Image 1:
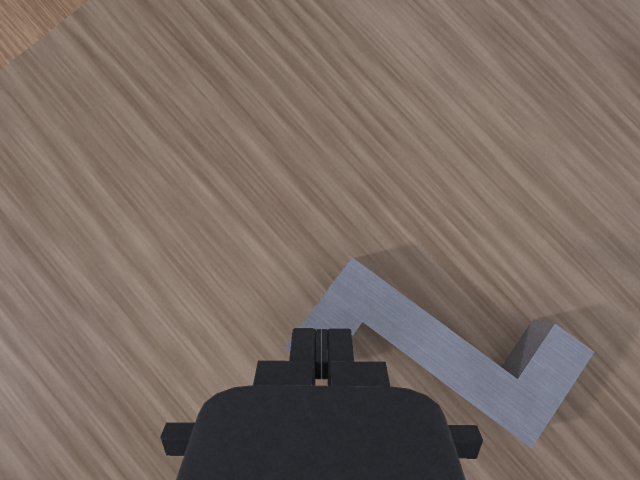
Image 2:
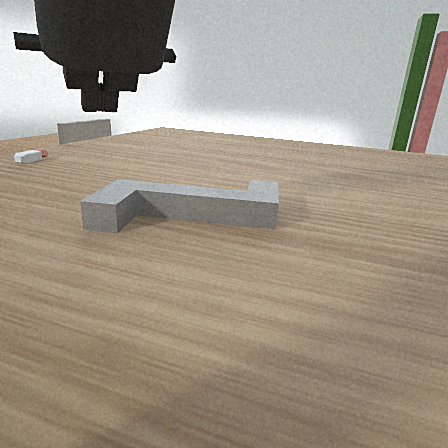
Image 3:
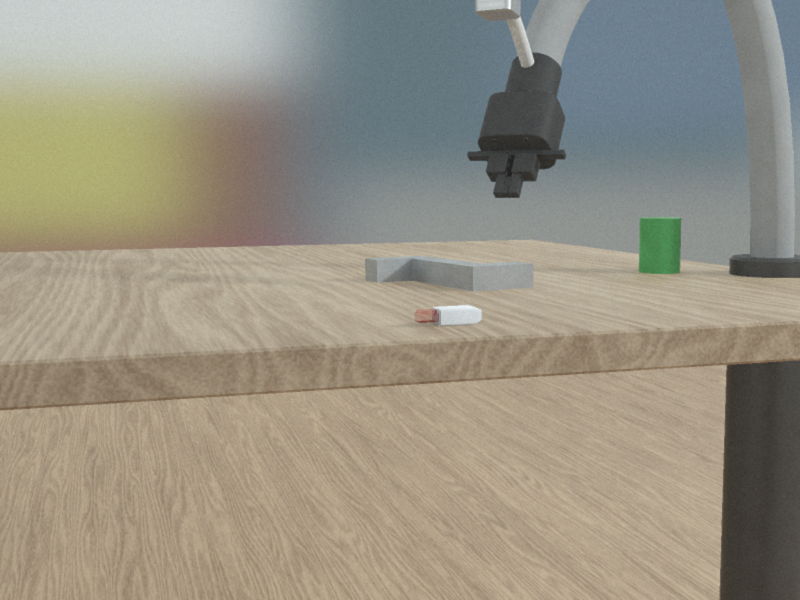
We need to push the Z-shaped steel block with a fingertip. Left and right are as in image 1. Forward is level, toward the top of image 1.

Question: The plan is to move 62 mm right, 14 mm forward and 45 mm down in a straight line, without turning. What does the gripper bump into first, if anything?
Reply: Nothing
